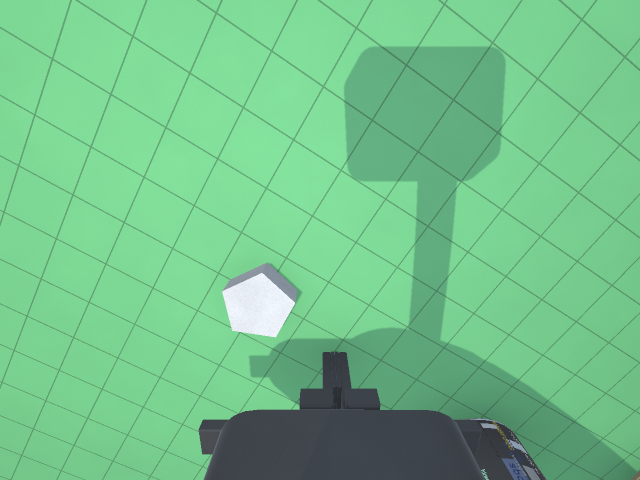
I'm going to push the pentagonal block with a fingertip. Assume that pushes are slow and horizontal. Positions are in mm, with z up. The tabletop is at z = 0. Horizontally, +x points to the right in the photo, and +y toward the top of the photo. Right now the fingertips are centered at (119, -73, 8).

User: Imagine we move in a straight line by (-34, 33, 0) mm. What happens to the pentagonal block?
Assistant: It slides along with almost no turn.

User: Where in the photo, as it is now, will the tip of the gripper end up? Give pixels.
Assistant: (276, 315)

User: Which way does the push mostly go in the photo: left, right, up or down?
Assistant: left

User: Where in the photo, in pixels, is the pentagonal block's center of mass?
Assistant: (260, 300)

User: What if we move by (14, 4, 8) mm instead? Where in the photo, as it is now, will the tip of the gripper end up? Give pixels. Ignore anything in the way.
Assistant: (358, 366)
